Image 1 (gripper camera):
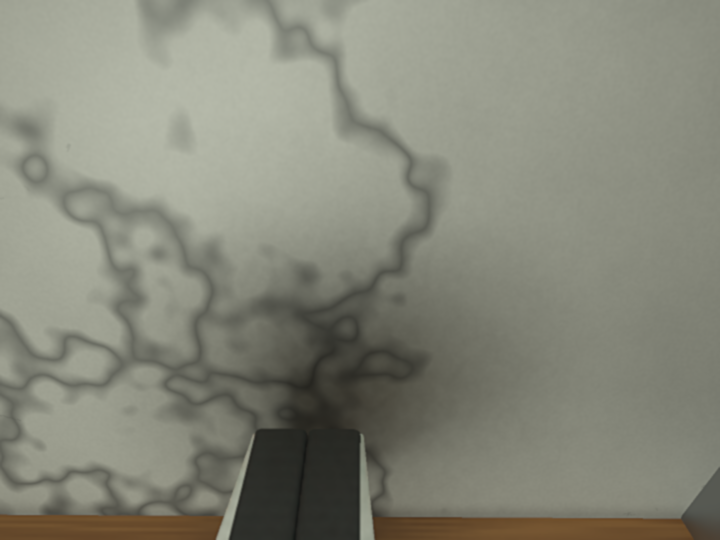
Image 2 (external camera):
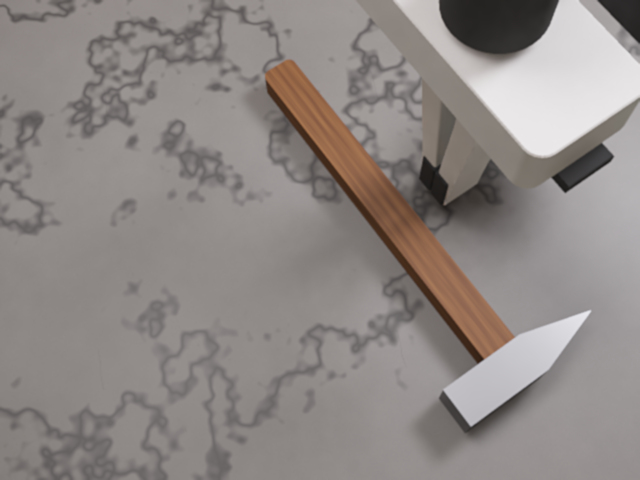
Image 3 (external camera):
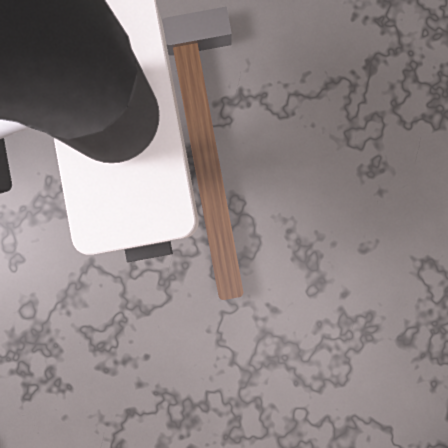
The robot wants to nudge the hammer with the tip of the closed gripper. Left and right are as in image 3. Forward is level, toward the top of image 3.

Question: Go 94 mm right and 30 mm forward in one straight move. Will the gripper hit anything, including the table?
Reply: Yes
